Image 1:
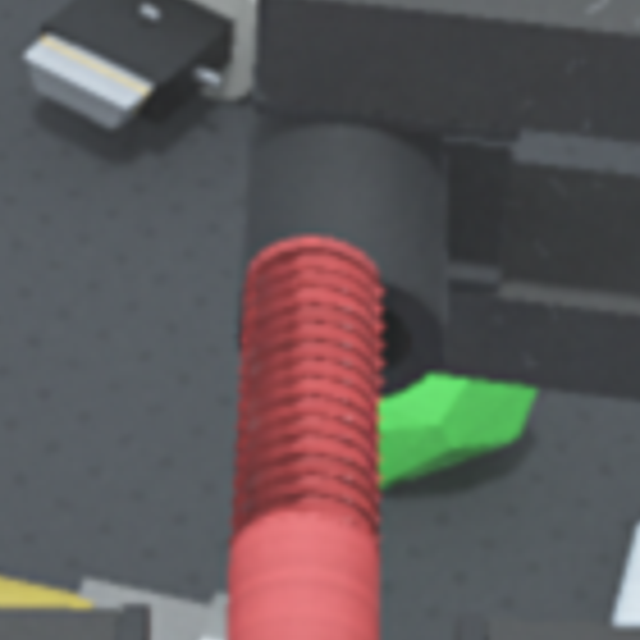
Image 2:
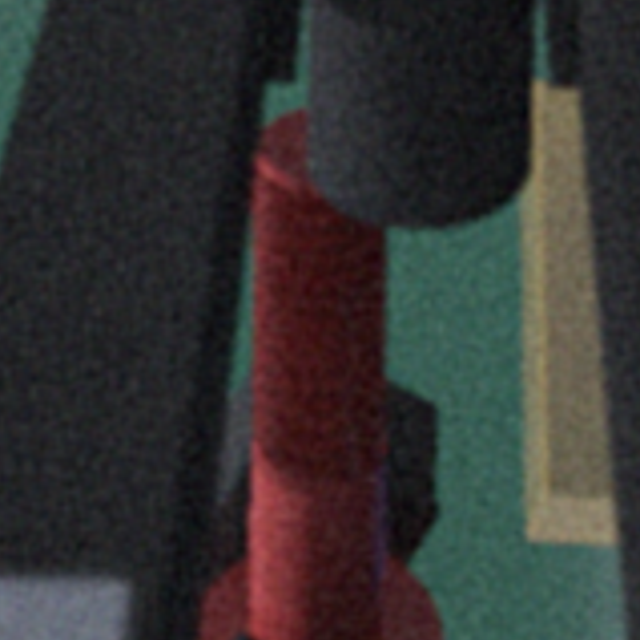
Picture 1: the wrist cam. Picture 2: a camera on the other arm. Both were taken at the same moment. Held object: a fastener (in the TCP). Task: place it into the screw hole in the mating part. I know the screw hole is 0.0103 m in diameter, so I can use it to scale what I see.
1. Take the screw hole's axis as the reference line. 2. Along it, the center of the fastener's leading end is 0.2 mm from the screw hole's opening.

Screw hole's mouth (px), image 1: (342, 342)
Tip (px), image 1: (313, 280)
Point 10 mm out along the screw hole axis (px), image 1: (340, 451)
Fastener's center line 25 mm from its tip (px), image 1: (304, 572)
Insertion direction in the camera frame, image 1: [0.02, -0.69, 0.73]
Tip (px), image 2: (322, 142)
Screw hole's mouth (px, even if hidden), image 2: (420, 162)
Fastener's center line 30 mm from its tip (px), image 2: (318, 515)
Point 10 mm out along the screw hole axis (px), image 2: (418, 292)
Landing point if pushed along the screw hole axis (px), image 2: (322, 140)
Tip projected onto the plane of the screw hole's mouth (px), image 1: (313, 278)
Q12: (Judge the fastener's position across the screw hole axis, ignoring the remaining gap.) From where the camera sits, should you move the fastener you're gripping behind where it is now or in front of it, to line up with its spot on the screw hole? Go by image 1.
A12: Behind
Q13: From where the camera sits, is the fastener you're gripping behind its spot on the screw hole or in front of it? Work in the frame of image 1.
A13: In front
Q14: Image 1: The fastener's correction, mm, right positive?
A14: 2 mm
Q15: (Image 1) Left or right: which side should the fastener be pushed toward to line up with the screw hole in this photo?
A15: right
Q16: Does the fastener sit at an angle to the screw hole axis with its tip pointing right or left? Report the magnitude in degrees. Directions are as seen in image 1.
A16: 0.0 degrees
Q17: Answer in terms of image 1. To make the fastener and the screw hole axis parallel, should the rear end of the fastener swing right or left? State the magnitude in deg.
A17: 0.0 degrees
